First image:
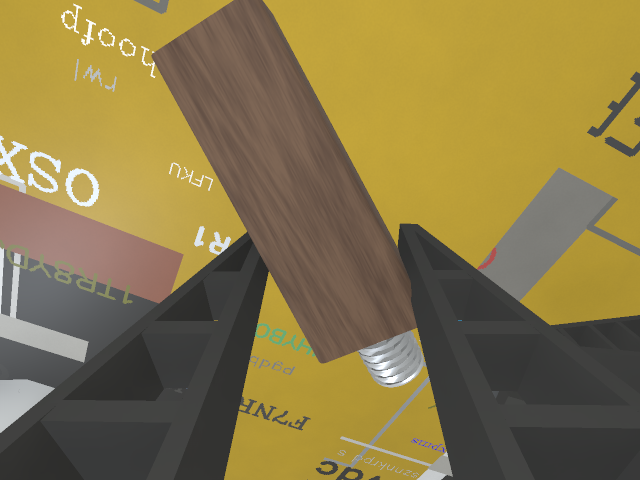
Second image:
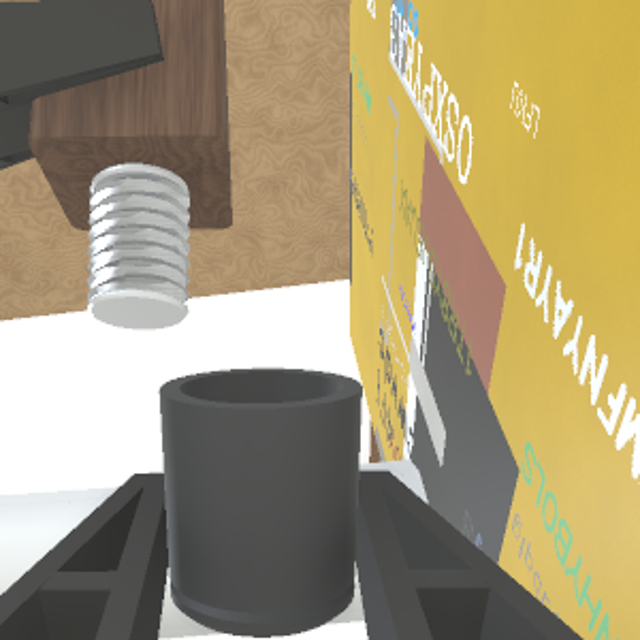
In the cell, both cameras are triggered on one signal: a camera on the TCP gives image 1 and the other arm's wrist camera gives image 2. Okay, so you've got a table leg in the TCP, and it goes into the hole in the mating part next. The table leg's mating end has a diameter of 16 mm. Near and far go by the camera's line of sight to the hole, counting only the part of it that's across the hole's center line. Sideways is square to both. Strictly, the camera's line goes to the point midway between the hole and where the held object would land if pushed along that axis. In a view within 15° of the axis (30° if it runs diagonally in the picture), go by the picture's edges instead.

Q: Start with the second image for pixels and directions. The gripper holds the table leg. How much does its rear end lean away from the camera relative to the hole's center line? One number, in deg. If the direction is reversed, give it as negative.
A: 26
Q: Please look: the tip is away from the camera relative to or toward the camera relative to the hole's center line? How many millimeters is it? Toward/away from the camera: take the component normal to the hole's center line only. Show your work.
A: The second image: tip at (138, 314), hole at (260, 385)
The first image: tip at (397, 366), hole at (511, 334)
Let g be the gap along the axis, d the offset away from the second image's camera, and s the offset to the right in the second image
s ≈ -15.0 mm
In the second image it looks 11.3 mm out along the axis: 0.98 g + 0.19 d + 0.02 s = 11.3
In the first image it looks -25.4 mm across the axis (right is positive): -0.81 d - 0.58 s = -25.4
Solving: g = 3.7 mm, d = 42.1 mm
Answer: away, 42.1 mm
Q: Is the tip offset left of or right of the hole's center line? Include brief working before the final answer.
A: Tip at (138, 314), hole at (260, 385)
Gap along the axis ≈ 3.5 mm
Pushed straight in, it lands at (139, 337)
Its miss has a component of 114.2 px left
Scale that way ≈ 7.6 px/mm
Offset = 114.2 / 7.6 = 15.0 mm
Answer: left
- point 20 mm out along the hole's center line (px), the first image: (522, 281)
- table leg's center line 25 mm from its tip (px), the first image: (360, 296)
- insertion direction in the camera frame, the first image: [0.03, 0.92, 0.38]
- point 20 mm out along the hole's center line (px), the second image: (258, 181)
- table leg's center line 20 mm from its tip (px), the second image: (140, 191)
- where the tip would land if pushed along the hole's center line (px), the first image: (397, 375)
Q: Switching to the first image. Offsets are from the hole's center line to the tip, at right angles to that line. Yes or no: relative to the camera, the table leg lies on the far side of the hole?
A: No
